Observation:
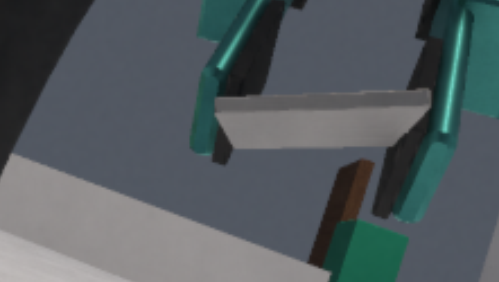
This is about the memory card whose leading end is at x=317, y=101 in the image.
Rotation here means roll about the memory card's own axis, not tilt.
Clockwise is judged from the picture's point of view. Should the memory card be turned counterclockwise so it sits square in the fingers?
no
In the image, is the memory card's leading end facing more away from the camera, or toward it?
toward
